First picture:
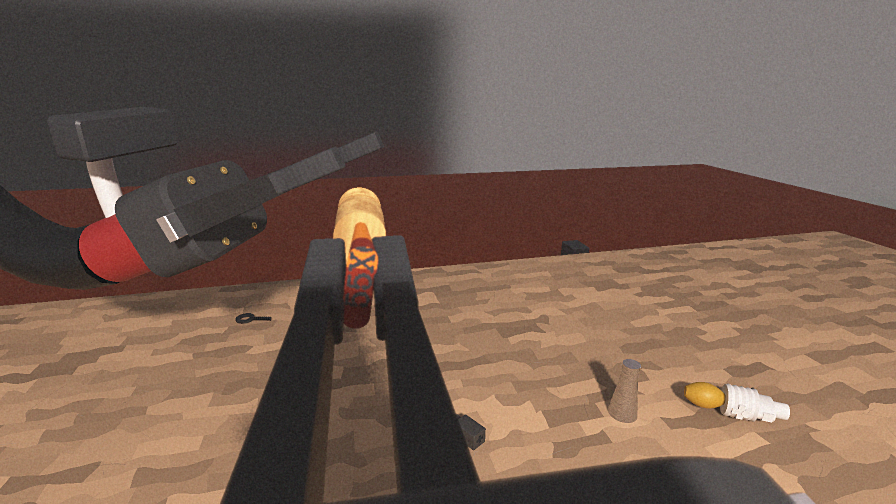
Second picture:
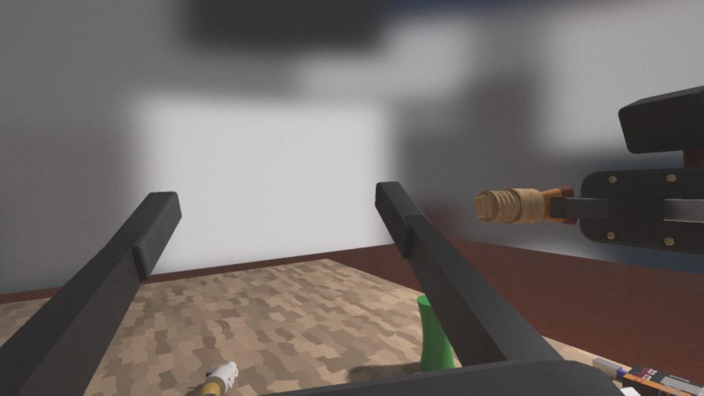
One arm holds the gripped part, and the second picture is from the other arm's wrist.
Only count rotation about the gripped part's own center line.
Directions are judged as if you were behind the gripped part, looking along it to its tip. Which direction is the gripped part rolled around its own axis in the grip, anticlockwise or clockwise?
Clockwise
